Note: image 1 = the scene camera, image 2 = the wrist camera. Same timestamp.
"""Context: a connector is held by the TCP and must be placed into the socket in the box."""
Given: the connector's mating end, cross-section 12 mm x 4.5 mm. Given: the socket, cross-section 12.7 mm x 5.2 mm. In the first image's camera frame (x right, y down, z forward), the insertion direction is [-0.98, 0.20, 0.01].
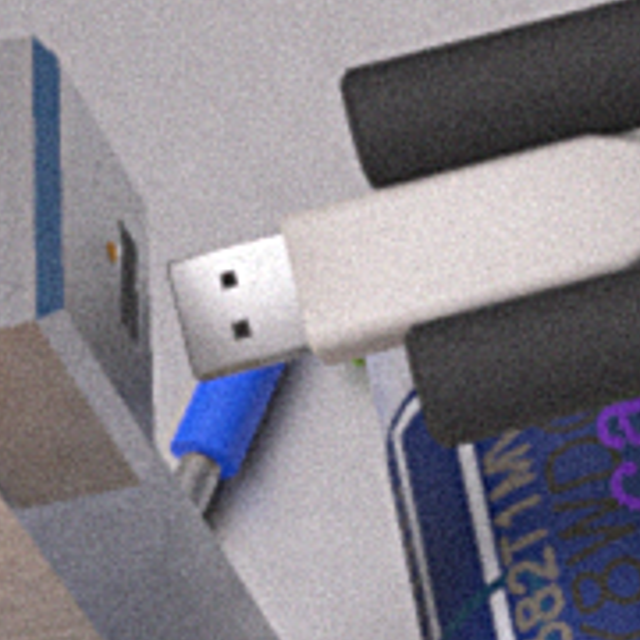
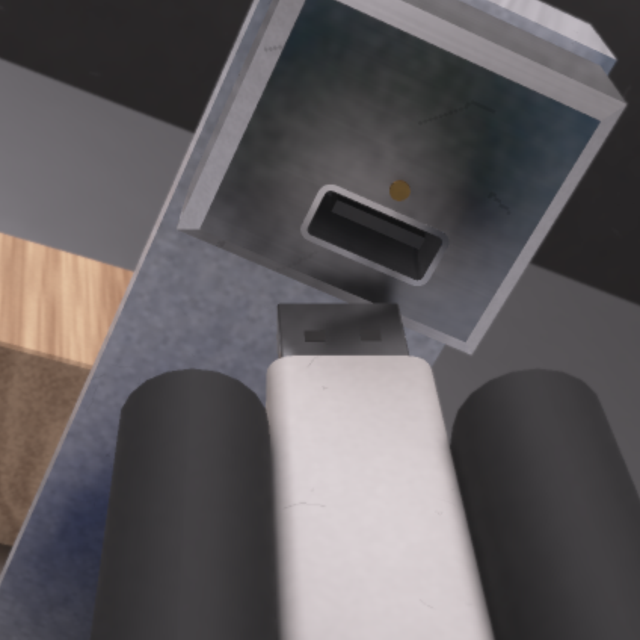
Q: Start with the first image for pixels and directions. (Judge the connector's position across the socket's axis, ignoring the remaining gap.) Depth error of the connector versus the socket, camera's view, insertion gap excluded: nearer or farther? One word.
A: farther
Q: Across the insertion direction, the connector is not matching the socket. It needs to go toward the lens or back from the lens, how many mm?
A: Toward the lens, 7.3 mm.
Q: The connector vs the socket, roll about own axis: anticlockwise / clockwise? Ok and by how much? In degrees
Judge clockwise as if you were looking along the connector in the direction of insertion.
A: anticlockwise, 23.2°
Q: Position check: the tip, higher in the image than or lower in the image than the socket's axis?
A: lower
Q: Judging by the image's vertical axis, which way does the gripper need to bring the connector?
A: Up
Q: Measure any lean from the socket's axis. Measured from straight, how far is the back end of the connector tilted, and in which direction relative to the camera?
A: 6.9°, away from the camera
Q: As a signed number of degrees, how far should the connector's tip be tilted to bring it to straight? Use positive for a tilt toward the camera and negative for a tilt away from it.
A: -6.9°
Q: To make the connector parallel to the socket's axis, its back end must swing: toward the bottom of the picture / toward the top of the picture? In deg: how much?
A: down, 3.1°
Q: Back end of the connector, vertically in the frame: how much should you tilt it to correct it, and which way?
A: 3.1°, down
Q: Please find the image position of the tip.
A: [183, 323]
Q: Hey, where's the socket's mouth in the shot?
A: [128, 282]
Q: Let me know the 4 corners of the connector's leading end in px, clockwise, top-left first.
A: [165, 262], [173, 271], [200, 384], [193, 376]
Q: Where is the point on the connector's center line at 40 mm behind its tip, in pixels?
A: [572, 220]
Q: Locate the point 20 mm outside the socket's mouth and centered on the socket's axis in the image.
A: [327, 241]
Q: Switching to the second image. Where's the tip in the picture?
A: [337, 320]
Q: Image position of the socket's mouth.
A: [374, 235]
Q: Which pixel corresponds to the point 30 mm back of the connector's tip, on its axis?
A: [365, 543]
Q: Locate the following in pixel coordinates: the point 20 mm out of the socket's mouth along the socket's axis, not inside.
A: [381, 337]
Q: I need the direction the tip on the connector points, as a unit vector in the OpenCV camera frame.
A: [0.00, -0.53, 0.85]
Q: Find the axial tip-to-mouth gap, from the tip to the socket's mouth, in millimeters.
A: 2.6 mm
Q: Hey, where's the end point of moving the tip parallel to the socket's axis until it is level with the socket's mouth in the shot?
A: [337, 308]
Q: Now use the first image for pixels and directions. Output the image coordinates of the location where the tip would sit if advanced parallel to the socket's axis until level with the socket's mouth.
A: [157, 329]
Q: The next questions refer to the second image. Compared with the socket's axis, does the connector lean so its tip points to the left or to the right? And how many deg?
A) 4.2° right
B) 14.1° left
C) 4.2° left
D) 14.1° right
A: C
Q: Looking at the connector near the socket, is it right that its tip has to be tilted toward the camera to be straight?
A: No
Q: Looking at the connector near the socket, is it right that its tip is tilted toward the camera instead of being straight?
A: Yes
